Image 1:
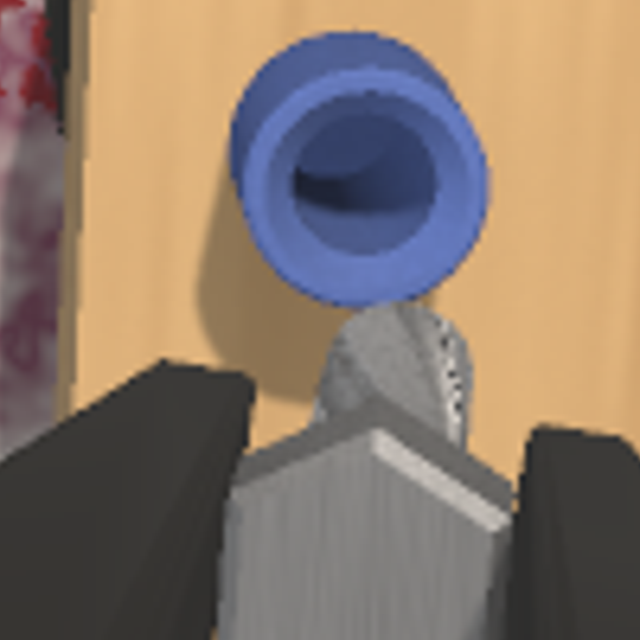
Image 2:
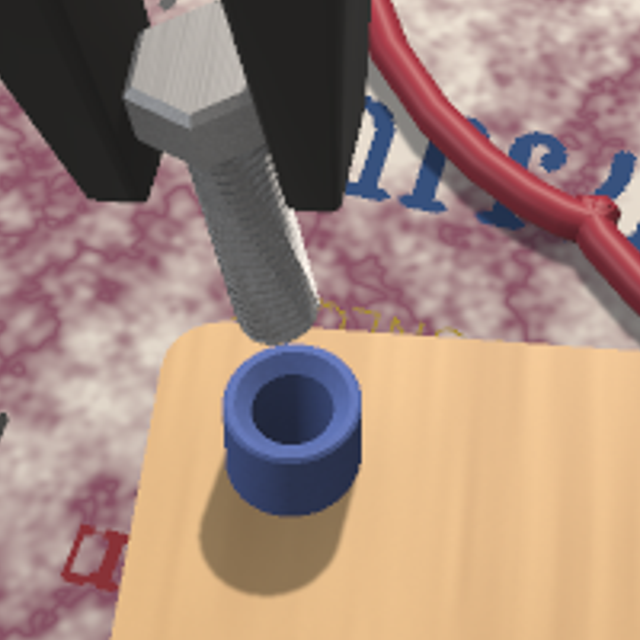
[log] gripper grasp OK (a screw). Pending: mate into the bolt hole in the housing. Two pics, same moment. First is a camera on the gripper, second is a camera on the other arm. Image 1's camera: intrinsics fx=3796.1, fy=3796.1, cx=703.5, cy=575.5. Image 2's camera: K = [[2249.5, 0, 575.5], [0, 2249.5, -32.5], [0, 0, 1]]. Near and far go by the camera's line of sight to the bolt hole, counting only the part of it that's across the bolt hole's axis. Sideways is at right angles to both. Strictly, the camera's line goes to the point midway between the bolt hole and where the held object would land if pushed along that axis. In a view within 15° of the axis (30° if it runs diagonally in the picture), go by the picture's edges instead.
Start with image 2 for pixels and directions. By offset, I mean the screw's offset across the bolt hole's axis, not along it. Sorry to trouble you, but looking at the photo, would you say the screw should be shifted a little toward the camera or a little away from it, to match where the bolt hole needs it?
away
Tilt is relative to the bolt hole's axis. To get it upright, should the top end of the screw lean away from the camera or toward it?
toward
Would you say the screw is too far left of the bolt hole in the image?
Yes
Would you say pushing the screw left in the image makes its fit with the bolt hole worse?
Yes
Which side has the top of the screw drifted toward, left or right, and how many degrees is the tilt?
Left, 9°
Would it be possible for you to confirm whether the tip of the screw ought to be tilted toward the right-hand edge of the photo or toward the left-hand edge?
It ought to be tilted toward the left-hand edge.
